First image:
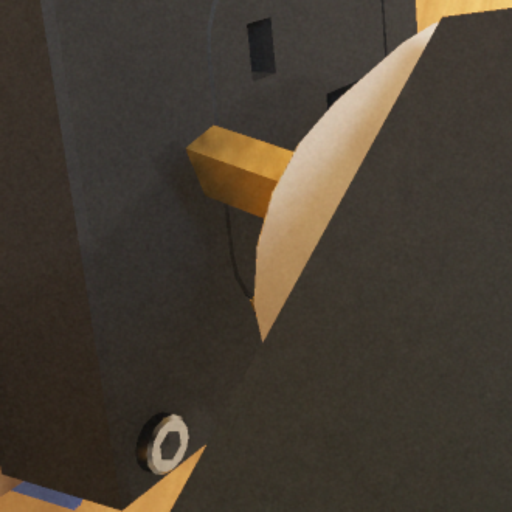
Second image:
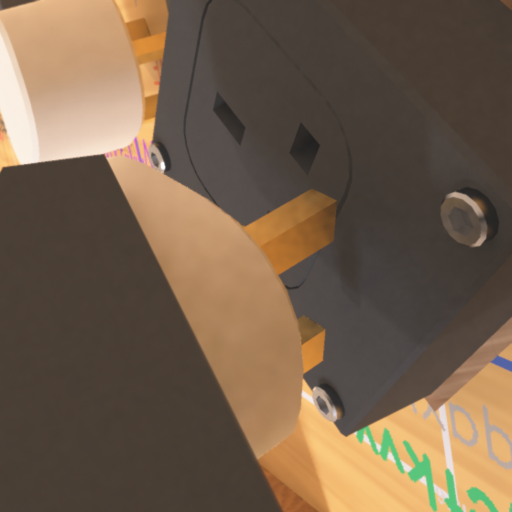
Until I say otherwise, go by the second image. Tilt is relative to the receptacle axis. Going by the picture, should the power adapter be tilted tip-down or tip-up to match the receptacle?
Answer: tip-down
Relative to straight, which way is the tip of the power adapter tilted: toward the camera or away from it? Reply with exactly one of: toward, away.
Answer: away
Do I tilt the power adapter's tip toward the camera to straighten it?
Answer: Yes.
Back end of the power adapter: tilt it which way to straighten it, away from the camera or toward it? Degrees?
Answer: Away from the camera, 10°
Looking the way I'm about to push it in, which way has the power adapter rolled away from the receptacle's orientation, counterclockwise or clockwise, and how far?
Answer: Counterclockwise, 22°.
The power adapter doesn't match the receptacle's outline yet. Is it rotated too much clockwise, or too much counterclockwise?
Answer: It's rotated too much counterclockwise.
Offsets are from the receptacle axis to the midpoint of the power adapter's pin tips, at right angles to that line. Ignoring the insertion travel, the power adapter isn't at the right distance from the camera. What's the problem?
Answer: It's too close to the camera.
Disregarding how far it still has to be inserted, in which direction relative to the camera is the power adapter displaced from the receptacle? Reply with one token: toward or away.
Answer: toward
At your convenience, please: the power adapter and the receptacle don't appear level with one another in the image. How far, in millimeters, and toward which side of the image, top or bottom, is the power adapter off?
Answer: Toward the bottom, 14.6 mm
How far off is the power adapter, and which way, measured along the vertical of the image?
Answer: 14.6 mm toward the bottom
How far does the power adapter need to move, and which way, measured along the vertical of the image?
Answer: 14.6 mm toward the top
